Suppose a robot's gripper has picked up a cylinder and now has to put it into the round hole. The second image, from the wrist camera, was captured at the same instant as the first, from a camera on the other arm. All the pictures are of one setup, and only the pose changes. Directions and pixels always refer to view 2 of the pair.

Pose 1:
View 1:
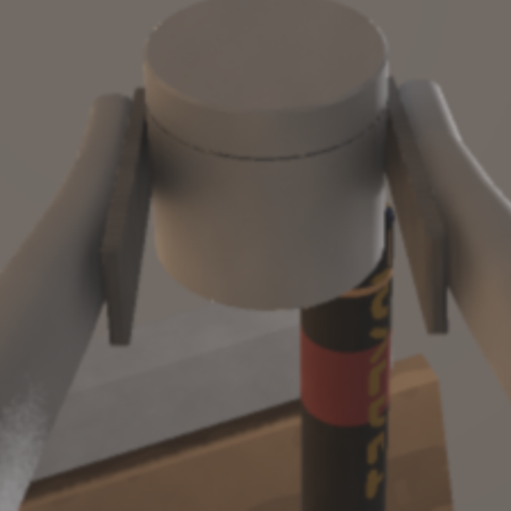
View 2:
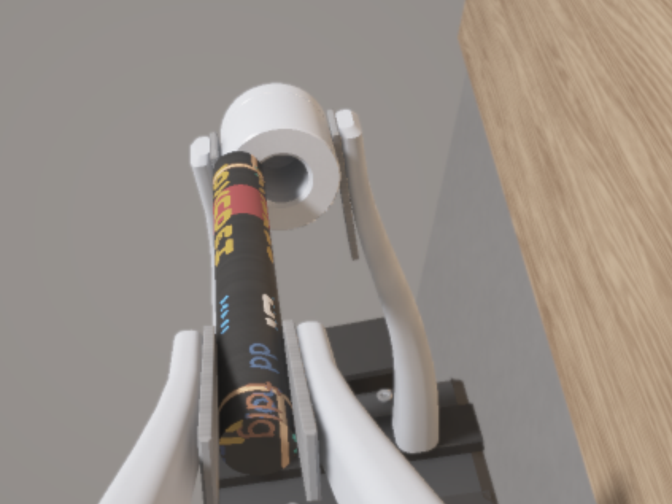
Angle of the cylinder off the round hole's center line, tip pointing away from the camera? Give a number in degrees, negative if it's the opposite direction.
0
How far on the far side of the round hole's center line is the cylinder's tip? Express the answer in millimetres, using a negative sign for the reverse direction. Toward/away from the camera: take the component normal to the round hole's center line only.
-3.2
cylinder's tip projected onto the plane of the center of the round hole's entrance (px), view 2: [237, 173]

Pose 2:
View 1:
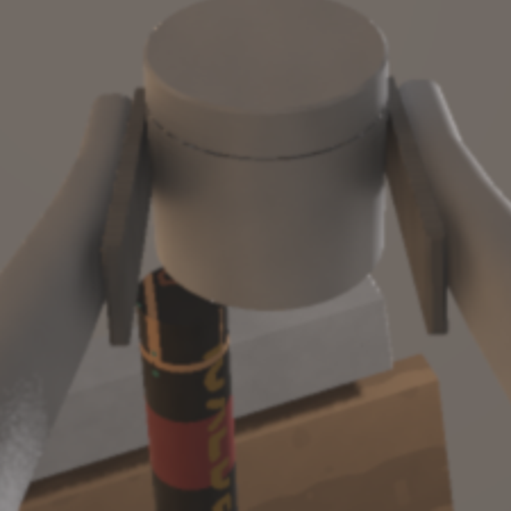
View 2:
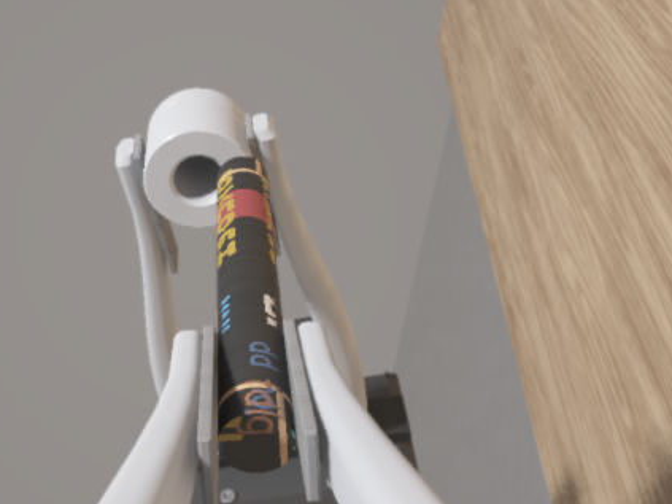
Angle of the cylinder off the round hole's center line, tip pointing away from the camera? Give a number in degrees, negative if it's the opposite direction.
+1
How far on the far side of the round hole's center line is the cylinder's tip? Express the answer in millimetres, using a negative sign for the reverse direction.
-5.8
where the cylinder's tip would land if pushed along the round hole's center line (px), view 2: [240, 156]
